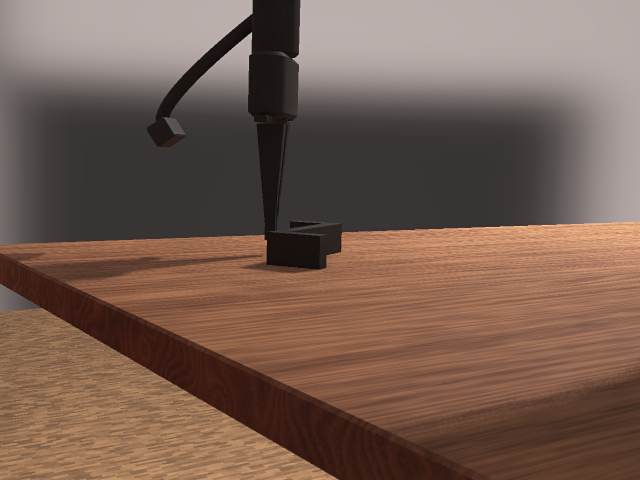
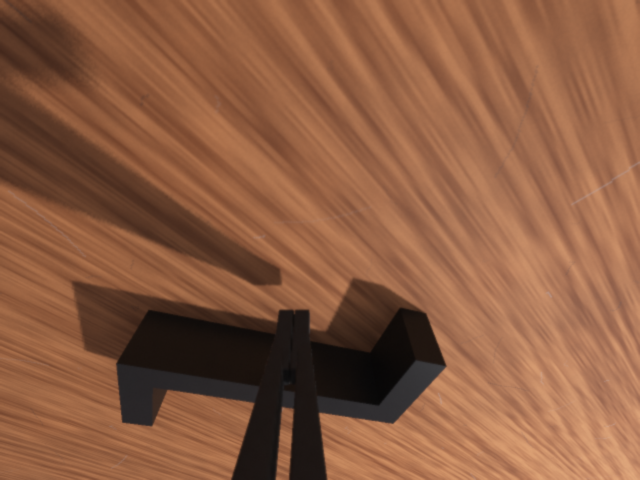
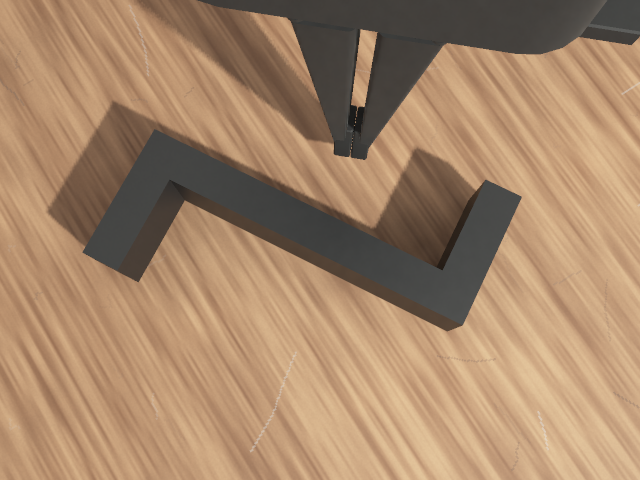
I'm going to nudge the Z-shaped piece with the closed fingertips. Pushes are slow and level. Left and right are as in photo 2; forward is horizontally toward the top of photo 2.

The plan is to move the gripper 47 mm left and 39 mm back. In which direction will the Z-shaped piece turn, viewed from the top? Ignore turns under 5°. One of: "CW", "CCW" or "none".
CCW

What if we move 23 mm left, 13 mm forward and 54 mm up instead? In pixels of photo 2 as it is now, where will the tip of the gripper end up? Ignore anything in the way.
[200, 432]
